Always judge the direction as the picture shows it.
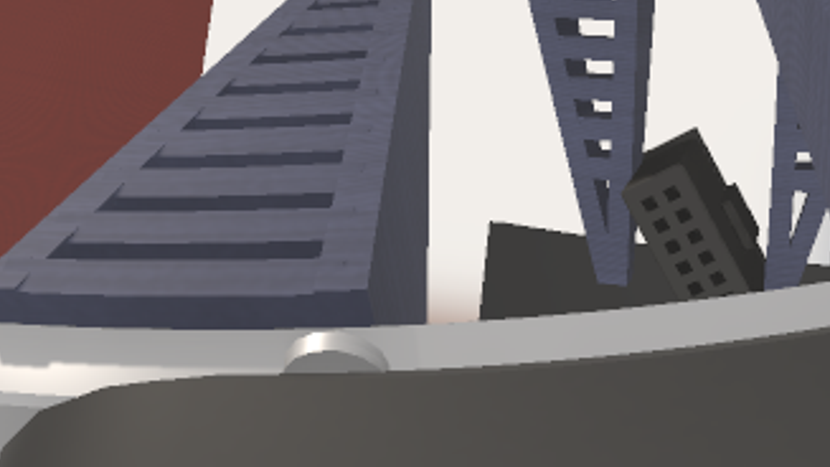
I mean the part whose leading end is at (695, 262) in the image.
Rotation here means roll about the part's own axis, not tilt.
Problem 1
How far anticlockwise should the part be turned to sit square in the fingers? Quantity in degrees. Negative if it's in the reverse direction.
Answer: -30
